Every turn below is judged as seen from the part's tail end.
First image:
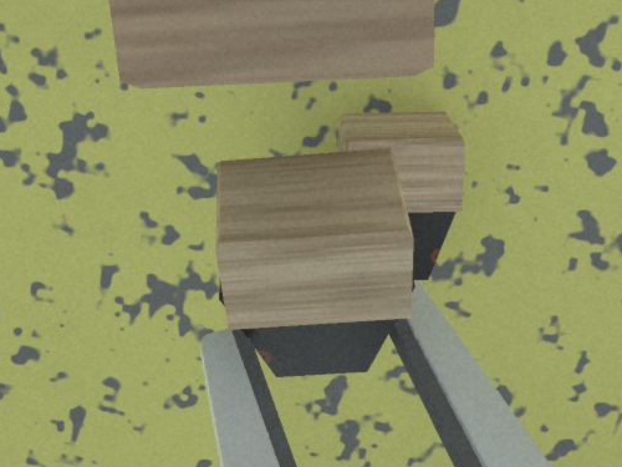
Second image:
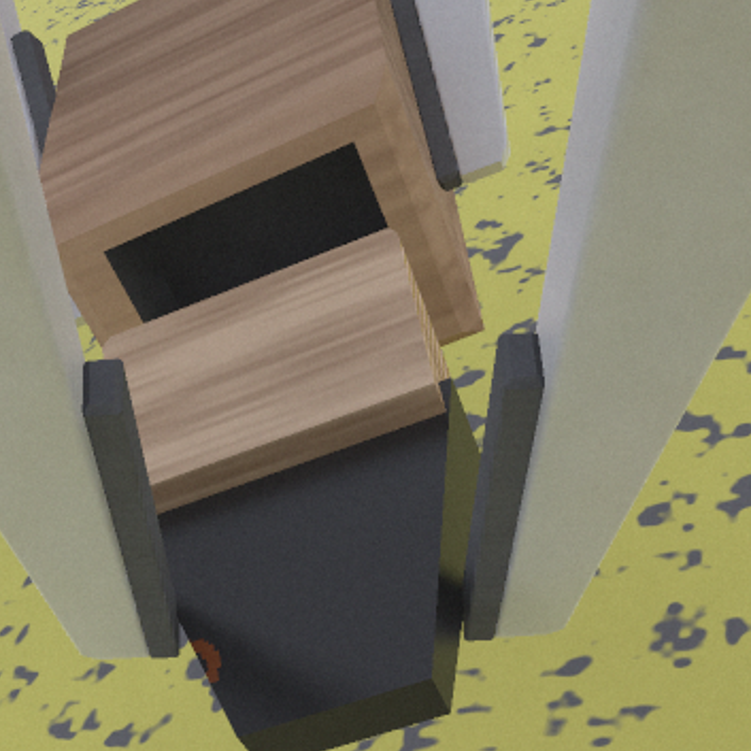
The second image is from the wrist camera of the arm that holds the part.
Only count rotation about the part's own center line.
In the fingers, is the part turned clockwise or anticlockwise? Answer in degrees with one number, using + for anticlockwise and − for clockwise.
17.7
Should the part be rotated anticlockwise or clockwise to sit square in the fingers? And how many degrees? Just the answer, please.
Clockwise, 17.7°
